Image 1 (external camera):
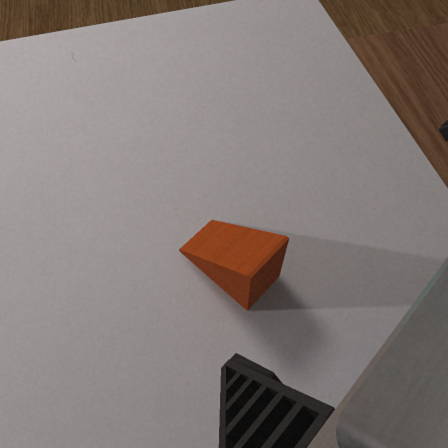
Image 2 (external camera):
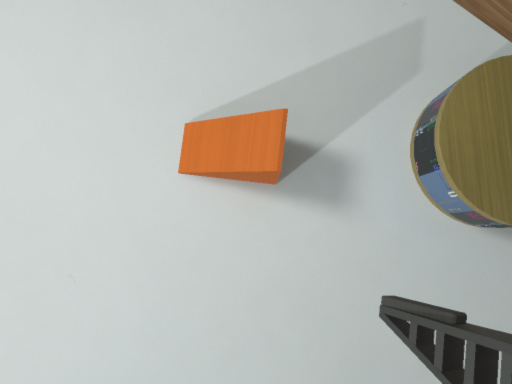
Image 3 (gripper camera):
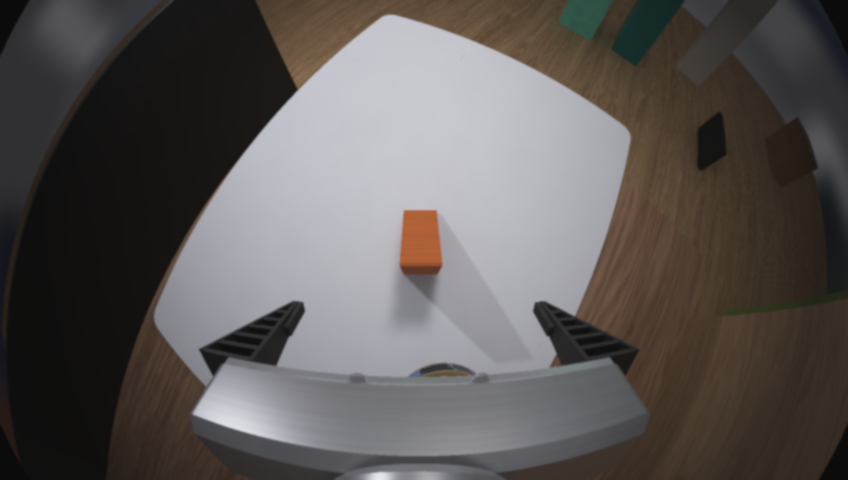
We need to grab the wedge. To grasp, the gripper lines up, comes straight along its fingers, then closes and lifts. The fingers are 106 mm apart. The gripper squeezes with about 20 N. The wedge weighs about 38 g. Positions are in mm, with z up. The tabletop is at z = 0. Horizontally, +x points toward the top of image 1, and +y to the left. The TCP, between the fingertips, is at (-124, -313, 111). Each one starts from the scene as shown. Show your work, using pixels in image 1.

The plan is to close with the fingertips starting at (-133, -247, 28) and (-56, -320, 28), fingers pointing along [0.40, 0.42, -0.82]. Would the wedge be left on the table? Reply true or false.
Open fingertips: (175, 333) and (309, 199)
Their height above the table: 28 mm
Way in: clear.
The fingers overlap it by 24 mm from their tips.
Width at the pads: 28 mm
Once gripped, the pads press on it head-on.
Weight: about 38 g
Center of mass: (238, 260)
The pads can hold that.
Answer: false

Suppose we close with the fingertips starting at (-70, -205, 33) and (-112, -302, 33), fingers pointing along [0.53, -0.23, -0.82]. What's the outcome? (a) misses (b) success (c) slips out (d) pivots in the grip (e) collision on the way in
Open fingertips: (106, 217) and (288, 288)
Their height above the table: 33 mm
Way in: clear.
The fingers overlap it by 17 mm from their tips.
They meet a corner or a slope.
That's too steep for friction to hold.
Answer: c

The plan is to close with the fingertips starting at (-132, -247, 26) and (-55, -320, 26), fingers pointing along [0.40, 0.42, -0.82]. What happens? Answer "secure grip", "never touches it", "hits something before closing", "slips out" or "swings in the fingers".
Open fingertips: (175, 332) and (309, 200)
Their height above the table: 26 mm
Way in: clear.
The fingers overlap it by 25 mm from their tips.
Width at the pads: 28 mm
Once gripped, the pads press on it head-on.
Weight: about 38 g
Center of mass: (238, 260)
The pads can hold that.
Answer: secure grip

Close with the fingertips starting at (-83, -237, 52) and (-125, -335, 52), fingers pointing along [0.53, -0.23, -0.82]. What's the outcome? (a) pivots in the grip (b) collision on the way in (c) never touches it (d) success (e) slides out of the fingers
Open fingertips: (156, 219) and (370, 299)
Their height above the table: 52 mm
Way in: clear.
Between the pads: nothing. They close 4 mm short of it.
Answer: c
